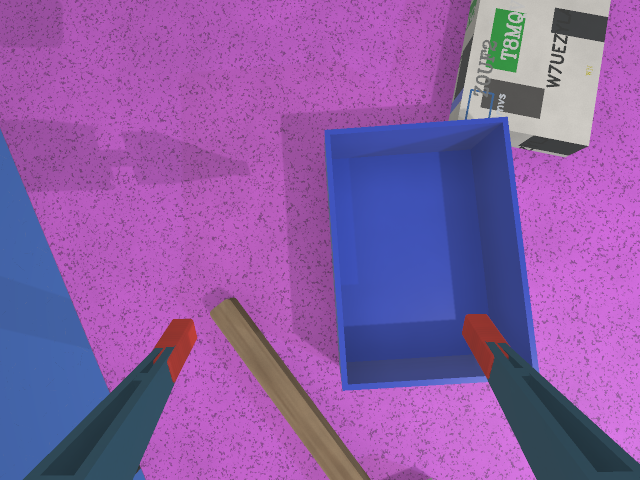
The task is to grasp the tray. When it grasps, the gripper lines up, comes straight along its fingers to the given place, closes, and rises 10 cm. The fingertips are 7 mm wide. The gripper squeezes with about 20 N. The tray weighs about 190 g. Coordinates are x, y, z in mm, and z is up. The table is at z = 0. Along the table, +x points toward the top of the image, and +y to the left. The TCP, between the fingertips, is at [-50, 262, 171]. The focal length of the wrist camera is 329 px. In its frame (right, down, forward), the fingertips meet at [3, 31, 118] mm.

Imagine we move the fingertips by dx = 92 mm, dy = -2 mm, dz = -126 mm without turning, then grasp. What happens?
It's held firmly, and lifts cleanly.

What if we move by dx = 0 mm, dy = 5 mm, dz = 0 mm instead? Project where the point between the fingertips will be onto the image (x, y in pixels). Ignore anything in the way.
[314, 326]

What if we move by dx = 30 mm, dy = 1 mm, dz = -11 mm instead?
[325, 246]

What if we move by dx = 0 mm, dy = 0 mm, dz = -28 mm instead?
[328, 315]

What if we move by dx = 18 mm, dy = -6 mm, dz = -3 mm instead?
[343, 274]

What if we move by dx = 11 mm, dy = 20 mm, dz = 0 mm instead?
[273, 295]

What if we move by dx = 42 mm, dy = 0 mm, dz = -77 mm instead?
[327, 234]

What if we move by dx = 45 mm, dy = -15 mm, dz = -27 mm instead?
[360, 214]

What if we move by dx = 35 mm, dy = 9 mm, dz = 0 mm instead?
[304, 228]
